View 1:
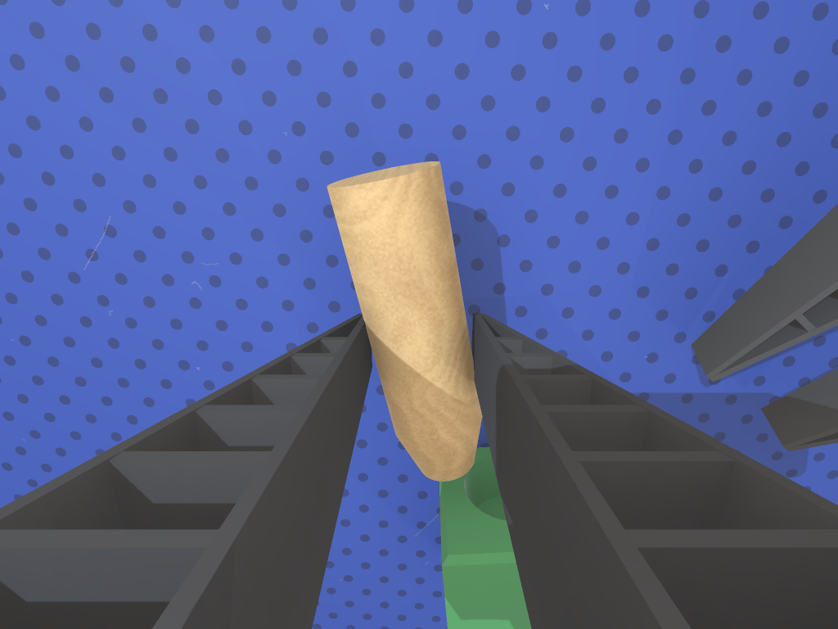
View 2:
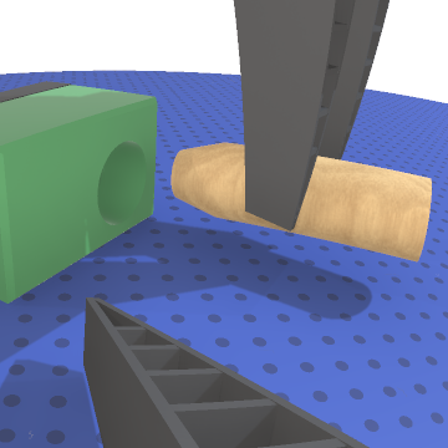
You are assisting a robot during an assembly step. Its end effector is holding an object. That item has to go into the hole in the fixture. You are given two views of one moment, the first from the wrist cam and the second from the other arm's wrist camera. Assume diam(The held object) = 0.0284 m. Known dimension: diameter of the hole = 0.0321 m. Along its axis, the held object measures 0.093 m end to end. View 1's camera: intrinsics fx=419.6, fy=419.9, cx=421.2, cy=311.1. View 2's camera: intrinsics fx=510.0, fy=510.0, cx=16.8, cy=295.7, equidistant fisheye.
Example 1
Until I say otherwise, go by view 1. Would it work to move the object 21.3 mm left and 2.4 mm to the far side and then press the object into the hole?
No. That move goes the wrong way. Swing the object's tail end 6 degrees right and 5 degrees to the far side, pivoting on its tip. Shift the object 21.3 mm right and 2.4 mm to the far side. Then slide it straight in.

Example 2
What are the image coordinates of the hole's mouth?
(510, 483)

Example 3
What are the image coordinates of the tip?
(446, 459)

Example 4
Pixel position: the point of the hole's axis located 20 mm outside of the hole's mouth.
(509, 435)

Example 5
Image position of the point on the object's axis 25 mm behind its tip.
(433, 398)

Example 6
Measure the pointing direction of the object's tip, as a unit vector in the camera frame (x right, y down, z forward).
[0.19, 0.90, 0.40]

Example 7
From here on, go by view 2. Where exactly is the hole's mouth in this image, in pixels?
(123, 183)

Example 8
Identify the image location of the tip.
(180, 174)

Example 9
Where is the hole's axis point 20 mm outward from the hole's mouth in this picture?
(170, 196)

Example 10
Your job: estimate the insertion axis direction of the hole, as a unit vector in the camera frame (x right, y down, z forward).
[-0.70, -0.35, 0.62]

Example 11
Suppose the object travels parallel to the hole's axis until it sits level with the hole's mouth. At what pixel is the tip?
(153, 166)

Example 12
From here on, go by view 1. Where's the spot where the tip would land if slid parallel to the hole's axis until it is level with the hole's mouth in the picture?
(449, 488)
